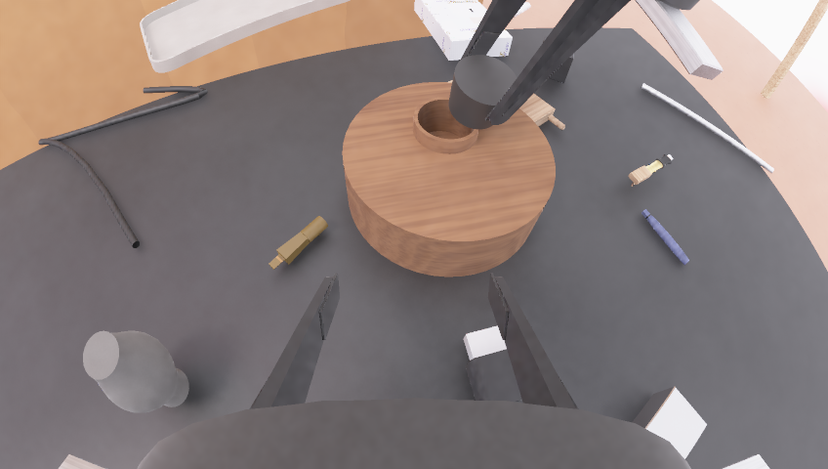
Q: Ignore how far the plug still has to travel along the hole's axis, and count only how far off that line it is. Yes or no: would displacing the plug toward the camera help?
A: Yes

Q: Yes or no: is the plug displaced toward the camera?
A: No

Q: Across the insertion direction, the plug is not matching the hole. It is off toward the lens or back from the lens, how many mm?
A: Back from the lens, 9 mm.

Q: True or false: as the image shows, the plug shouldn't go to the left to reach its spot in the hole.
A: False

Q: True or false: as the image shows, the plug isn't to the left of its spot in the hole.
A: True

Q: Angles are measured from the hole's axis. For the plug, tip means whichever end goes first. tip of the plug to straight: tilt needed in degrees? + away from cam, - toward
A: -11.8°

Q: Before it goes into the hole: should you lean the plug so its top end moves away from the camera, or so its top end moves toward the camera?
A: away

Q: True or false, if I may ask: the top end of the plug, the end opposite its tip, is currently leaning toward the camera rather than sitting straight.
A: True

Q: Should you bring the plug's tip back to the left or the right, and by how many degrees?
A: The right, 7.0°

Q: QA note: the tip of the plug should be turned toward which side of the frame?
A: Right

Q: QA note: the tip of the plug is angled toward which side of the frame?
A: Left
